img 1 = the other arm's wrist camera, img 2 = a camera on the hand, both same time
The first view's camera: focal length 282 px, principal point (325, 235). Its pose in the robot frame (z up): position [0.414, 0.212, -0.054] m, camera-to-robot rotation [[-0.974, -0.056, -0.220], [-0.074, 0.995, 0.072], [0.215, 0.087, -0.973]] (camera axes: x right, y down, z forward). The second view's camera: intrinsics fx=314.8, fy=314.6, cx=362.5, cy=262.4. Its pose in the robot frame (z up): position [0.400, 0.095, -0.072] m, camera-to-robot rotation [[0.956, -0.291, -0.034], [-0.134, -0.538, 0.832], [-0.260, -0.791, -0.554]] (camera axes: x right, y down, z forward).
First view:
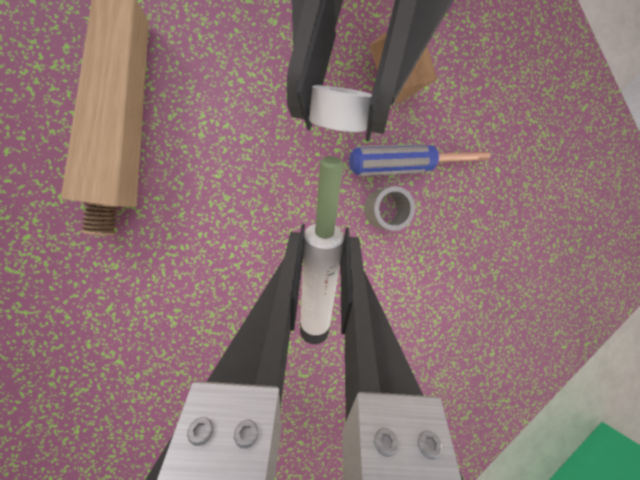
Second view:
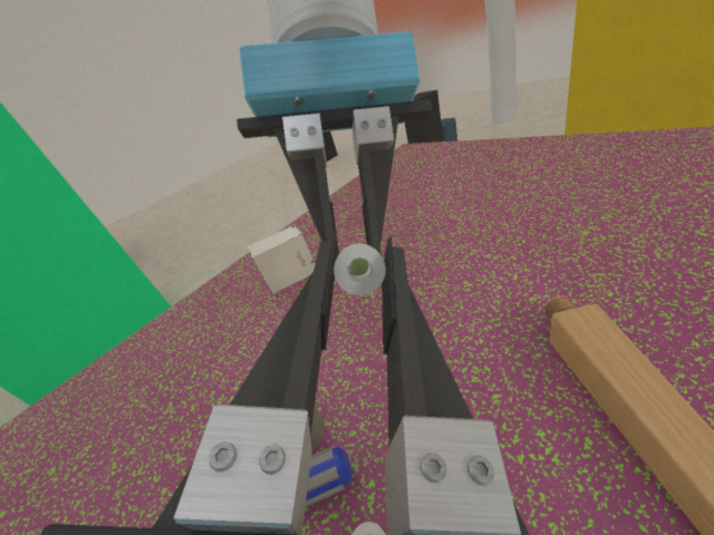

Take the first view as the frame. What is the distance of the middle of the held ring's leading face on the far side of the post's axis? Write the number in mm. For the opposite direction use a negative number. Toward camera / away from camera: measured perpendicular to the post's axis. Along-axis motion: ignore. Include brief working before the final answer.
Leading end at (338, 124), post at (331, 160)
Gap along the axis ≈ 10.5 mm
Pushed straight on, it lands at (334, 159)
Its miss has a component of 1.3 px further from the camera
Scale that way ≈ 1.41 px/mm
Offset = 1.3 / 1.41 = 0.9 mm
So: 0.9

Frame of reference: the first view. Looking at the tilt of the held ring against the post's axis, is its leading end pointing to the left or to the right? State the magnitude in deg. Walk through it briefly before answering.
Leading end at (338, 124)
10 mm back along its center line: (344, 84)
If it were straight, that would be at (342, 85)
The difference has a component of 1.6 px to the right
At about 3.8 px/mm, that's 1.6 / 3.8 = 0.4 mm
Its rear end leans asin(0.4 / 10) = 2° that way, so its leading end points to the left
So: left, 2°

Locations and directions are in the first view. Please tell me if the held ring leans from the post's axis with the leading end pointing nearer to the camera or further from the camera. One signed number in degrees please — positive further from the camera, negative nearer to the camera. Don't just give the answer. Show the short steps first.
If it were straight, the held ring would be seen about 72° from end-on
It's seen about 79° from end-on
Its rear end leans 79 - 72 = 7° further from the camera, so its leading end points nearer to the camera
So: -7

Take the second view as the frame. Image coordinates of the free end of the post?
(359, 265)

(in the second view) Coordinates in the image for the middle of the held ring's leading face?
(359, 267)

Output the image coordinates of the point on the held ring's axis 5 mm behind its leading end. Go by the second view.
(359, 268)

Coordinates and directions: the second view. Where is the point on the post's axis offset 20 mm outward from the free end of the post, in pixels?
(362, 263)

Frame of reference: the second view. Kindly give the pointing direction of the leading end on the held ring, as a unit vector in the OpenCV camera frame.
[-0.03, -0.09, 1.00]

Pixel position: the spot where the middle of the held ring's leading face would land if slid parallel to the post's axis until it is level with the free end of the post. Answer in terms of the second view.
(357, 268)

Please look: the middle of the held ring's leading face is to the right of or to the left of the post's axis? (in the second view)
left

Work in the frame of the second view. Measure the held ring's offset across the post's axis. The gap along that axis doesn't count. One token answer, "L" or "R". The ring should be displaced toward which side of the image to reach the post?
R

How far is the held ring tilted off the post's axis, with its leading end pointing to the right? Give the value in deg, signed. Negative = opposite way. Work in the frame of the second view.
2

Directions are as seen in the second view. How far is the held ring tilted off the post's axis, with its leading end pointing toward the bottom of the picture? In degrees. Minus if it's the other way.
-8

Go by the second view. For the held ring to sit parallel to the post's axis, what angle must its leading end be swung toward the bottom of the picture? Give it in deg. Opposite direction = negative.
8
